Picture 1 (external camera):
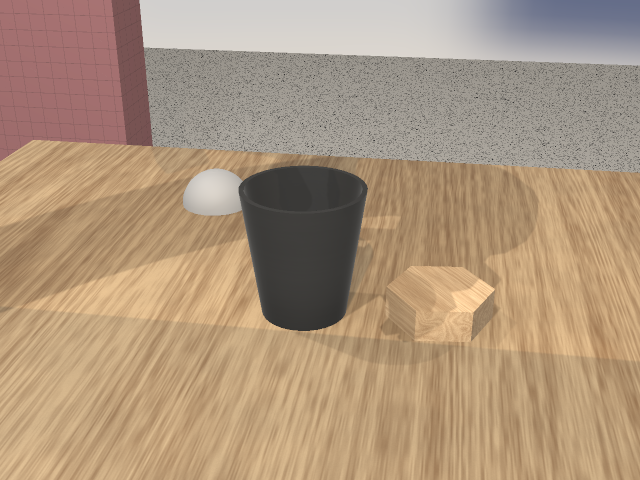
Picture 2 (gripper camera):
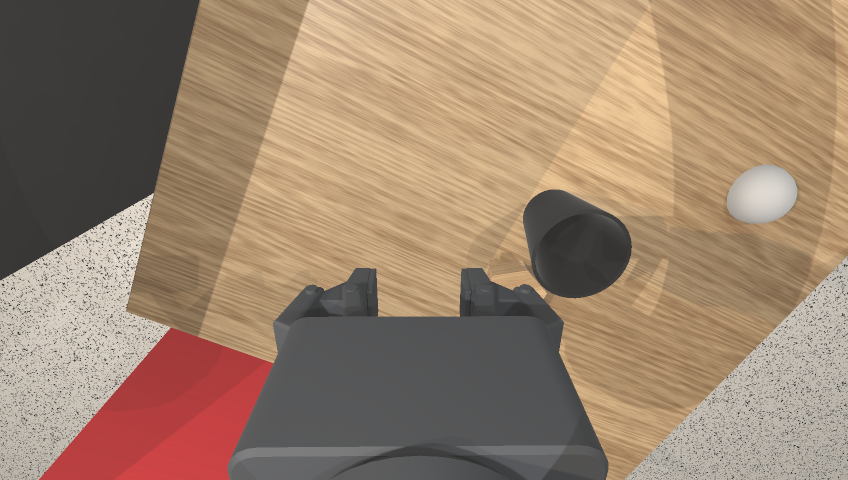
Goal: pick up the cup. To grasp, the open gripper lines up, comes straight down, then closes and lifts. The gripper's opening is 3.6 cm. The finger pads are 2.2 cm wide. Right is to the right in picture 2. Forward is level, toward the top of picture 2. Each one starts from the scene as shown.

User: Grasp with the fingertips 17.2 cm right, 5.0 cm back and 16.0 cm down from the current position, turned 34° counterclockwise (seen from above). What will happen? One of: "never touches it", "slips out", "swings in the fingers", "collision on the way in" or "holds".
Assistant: never touches it

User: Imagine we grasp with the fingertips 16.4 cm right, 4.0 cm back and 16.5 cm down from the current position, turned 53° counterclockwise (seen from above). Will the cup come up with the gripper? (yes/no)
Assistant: no

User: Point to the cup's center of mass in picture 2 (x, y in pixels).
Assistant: [563, 232]
